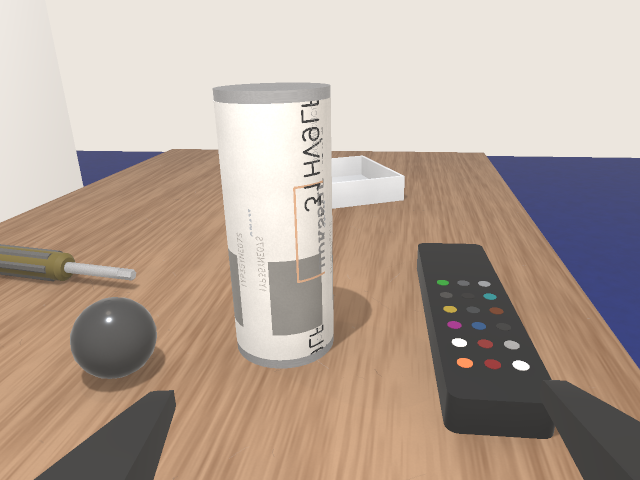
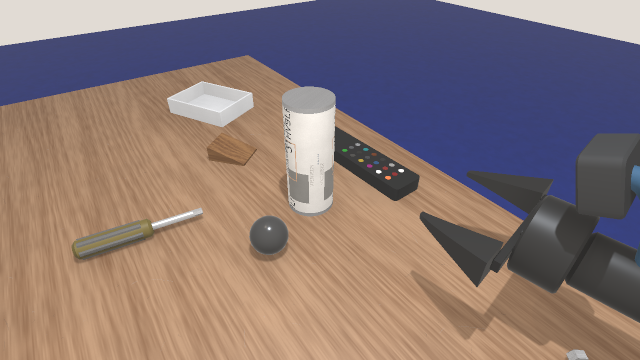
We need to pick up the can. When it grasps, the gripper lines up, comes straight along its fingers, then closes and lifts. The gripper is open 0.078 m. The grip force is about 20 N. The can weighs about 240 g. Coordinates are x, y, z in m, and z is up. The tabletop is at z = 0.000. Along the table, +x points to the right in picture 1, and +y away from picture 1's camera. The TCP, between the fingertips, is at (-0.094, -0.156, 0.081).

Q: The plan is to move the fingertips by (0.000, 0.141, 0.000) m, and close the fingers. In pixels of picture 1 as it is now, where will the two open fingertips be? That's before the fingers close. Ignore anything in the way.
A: (256, 202) and (417, 198)

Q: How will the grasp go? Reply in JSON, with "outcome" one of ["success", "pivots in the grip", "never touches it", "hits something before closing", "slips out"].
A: {"outcome": "hits something before closing"}

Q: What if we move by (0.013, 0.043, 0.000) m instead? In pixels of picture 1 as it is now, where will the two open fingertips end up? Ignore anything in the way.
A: (258, 299) and (522, 292)

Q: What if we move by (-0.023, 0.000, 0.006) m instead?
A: (61, 376) and (434, 366)
